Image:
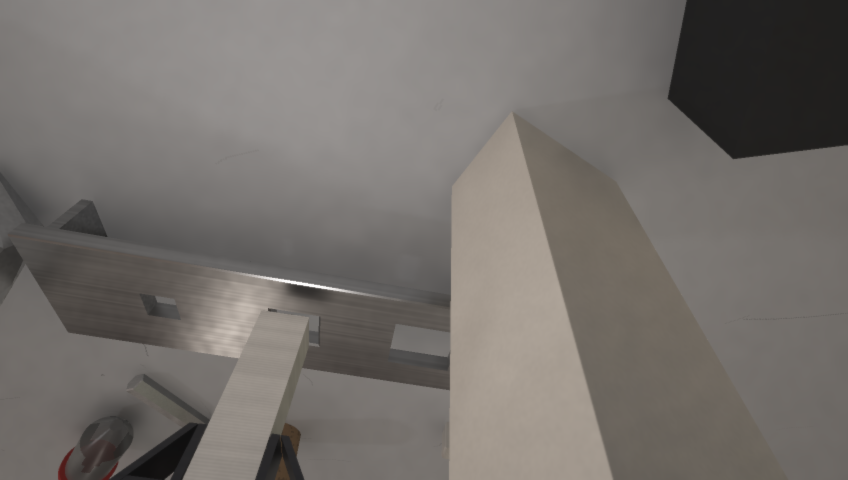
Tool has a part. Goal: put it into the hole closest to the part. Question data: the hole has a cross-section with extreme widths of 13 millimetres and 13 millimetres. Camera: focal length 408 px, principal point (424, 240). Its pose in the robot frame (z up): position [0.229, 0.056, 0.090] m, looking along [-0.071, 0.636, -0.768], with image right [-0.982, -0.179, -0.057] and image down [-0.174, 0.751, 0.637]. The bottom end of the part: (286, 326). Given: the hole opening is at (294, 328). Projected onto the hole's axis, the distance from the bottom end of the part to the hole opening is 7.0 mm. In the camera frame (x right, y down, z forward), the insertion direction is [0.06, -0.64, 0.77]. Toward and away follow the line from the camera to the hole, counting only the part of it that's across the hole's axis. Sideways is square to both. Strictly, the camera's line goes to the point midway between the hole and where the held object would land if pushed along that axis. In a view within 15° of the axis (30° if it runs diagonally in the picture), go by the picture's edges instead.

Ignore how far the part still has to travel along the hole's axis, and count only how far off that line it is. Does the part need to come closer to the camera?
No.
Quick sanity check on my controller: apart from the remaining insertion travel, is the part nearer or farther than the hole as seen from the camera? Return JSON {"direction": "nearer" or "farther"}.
{"direction": "nearer"}
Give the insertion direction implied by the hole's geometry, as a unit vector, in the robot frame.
[0.00, 0.00, -1.00]
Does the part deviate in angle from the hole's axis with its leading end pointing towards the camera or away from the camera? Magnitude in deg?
Away, 3°
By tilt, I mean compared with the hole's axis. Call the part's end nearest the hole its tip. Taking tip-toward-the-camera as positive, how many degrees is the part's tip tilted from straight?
-3 degrees
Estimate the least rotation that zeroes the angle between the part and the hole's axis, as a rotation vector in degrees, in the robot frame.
[-3, 1, 0]
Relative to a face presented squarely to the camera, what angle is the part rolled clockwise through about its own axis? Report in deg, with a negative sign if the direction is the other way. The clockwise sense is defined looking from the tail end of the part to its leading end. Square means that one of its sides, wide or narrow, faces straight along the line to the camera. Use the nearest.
-14
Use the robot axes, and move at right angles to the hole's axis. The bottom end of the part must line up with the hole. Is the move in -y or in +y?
+y
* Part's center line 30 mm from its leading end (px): (240, 448)
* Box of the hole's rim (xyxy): [269, 309, 318, 345]
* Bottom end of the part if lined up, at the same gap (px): (286, 349)
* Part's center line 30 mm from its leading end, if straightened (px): (237, 451)
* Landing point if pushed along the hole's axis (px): (295, 305)
